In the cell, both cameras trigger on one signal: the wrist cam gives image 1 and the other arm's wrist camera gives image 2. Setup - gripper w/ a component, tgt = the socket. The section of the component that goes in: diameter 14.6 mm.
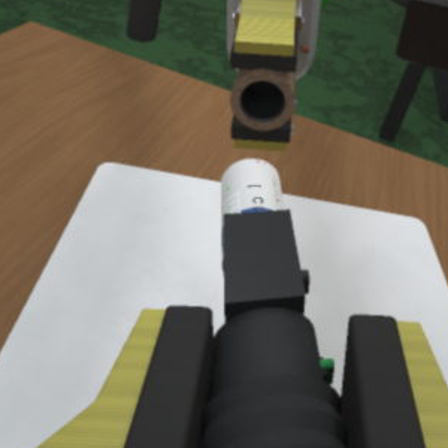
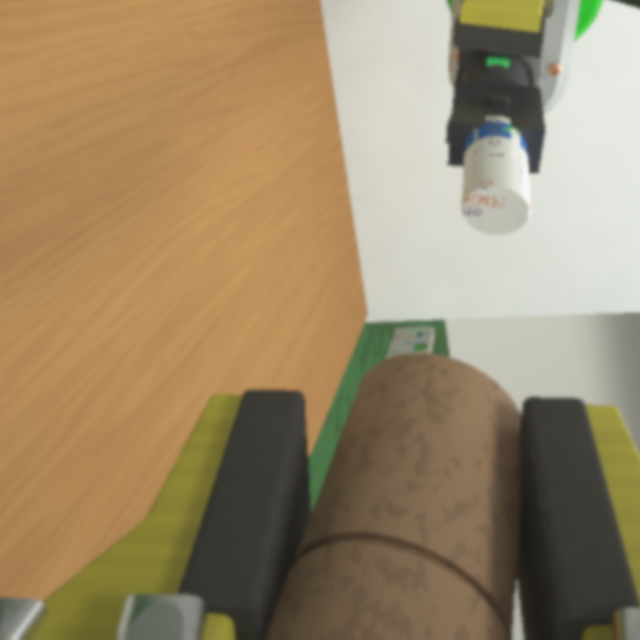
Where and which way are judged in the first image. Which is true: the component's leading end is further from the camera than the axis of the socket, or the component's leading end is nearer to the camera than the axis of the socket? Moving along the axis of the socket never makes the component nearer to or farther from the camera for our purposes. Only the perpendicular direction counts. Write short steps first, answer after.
The first image: tip at [250, 180], socket at [262, 101]
The second image: tip at [495, 211], socket at [438, 421]
Let g be the gap along the axis, d the offset away from the first image's camera, and s the offset to the right in the first image
s ≈ -0.1 mm
In the first image it looks 19.9 mm out along the axis: 0.45 g + 0.89 d = 19.9
In the second image it looks 39.3 mm out along the axis: 0.79 g - 0.13 d + 0.6 s = 39.3
Solving: g = 49.4 mm, d = -2.6 mm
Answer: nearer

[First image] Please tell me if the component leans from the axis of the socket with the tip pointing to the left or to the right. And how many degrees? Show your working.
Tip at [250, 180]
50 mm back along its center line: [270, 411]
If it were straight, that would be at [217, 387]
The difference has a component of 56.6 px to the right
At about 6.62 px/mm, that's 56.6 / 6.62 = 8.5 mm
Its tail end leans asin(8.5 / 50) = 10° that way, so its tip points to the left
Answer: 10° left

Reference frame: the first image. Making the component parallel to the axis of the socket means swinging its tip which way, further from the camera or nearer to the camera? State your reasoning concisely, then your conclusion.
If it were straight, the component would be seen about 36° from end-on
It's seen about 43° from end-on
Its tail end leans 43 - 36 = 7° further from the camera, so its tip points nearer to the camera
Answer: further

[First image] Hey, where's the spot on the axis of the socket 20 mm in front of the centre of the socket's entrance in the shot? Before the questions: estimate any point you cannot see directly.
[258, 130]

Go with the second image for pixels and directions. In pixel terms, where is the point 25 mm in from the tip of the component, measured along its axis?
[495, 137]

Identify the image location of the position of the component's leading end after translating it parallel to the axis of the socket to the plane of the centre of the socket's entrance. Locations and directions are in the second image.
[457, 424]

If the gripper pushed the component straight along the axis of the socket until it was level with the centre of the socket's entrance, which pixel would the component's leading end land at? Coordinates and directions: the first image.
[263, 95]

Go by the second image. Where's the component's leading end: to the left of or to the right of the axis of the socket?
right

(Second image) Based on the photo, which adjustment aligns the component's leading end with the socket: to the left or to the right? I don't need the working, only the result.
left
